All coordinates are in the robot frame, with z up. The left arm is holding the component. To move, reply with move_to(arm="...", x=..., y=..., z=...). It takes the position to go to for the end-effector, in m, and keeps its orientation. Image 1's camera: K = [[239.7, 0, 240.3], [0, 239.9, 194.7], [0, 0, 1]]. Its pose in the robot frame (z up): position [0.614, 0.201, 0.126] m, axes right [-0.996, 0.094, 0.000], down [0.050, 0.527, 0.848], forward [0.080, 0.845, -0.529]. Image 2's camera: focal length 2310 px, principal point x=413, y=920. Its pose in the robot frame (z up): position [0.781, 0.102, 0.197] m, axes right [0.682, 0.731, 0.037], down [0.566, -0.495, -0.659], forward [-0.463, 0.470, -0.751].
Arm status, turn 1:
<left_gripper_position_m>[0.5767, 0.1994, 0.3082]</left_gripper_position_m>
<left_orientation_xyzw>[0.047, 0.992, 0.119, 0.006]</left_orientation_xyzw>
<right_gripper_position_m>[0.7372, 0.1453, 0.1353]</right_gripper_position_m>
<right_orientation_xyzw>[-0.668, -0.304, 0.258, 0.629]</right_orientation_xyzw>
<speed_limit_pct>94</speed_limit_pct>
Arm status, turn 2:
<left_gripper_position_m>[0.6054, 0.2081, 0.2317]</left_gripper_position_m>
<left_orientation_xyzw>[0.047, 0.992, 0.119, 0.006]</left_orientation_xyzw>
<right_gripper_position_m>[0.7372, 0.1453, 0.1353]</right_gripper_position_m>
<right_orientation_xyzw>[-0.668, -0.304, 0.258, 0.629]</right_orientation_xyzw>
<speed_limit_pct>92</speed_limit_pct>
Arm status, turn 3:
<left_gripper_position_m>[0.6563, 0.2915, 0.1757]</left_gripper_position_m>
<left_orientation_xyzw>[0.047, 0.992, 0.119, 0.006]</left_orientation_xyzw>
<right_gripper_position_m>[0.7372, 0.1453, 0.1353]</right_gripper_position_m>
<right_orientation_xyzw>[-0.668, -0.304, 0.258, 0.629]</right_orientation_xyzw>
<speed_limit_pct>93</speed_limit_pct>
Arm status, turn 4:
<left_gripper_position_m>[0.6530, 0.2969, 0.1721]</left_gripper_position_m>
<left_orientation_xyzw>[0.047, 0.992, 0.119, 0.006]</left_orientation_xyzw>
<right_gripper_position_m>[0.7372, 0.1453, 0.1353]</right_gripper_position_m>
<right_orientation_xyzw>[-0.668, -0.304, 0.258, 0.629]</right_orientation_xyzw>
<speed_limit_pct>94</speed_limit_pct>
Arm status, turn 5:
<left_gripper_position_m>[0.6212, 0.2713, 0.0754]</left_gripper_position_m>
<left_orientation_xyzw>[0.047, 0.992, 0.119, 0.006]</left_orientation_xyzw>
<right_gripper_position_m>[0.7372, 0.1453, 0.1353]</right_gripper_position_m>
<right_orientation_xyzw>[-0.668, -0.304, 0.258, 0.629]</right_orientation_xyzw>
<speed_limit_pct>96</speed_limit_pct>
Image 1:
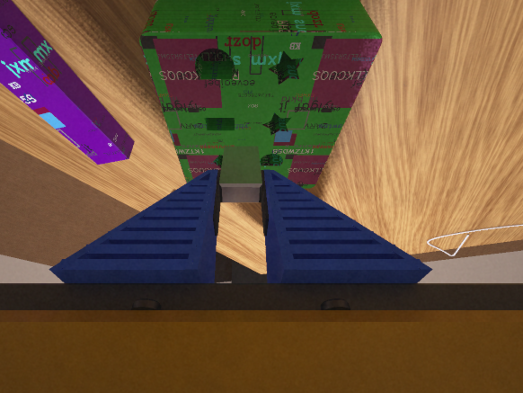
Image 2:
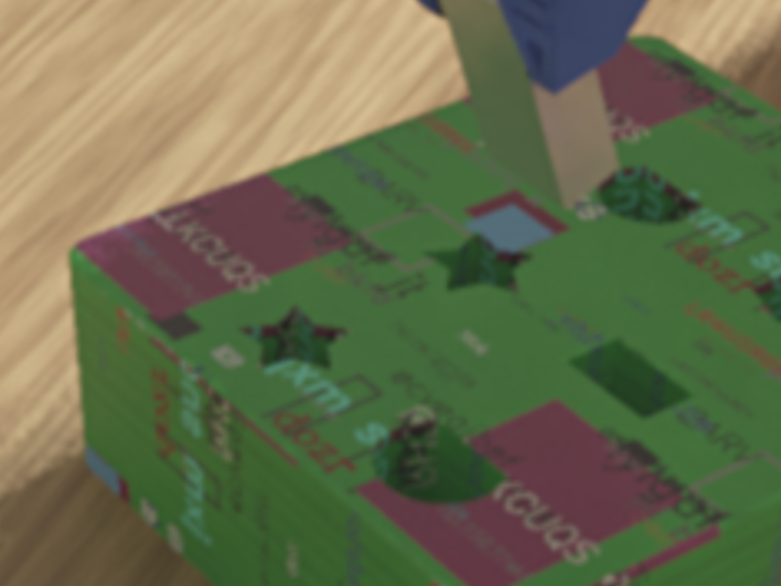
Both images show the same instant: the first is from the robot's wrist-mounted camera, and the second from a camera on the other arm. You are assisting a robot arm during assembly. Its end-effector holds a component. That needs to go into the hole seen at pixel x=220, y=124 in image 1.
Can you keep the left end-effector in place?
move_to(arm="left", x=0.6212, y=0.2713, z=0.0754)
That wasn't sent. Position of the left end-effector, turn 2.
[0.6054, 0.2081, 0.2317]
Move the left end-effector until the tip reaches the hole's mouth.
move_to(arm="left", x=0.6322, y=0.2761, z=0.0508)
